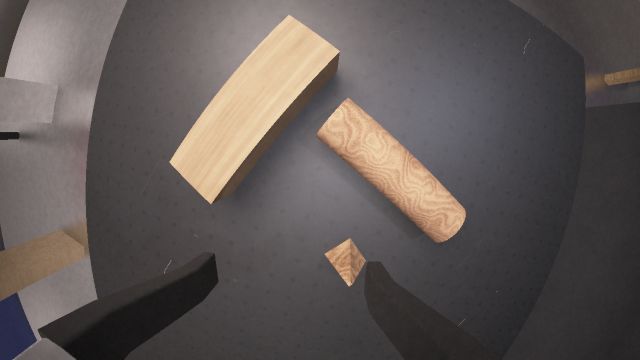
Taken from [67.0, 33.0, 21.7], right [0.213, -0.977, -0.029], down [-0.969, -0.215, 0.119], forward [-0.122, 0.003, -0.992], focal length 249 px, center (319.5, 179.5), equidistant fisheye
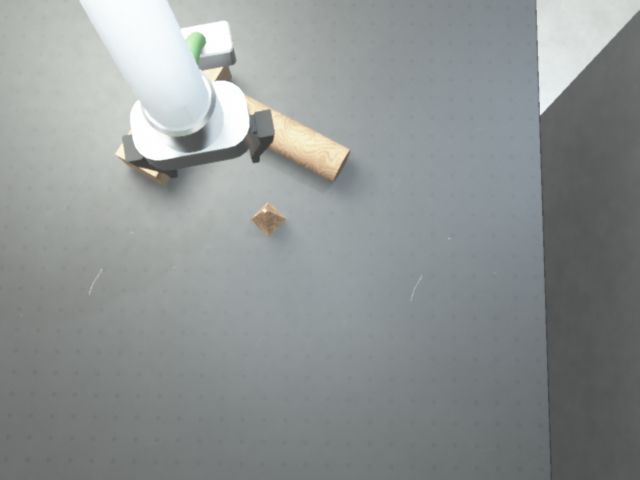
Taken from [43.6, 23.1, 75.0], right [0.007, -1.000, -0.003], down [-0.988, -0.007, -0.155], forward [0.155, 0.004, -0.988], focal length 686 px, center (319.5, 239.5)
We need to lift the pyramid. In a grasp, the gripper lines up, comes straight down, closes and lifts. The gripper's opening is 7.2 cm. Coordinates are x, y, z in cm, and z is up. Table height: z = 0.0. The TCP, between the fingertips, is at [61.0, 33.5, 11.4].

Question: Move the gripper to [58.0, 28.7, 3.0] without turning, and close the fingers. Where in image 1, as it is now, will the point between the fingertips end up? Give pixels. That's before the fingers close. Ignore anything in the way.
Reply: [353, 269]

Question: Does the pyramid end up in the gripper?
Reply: Yes
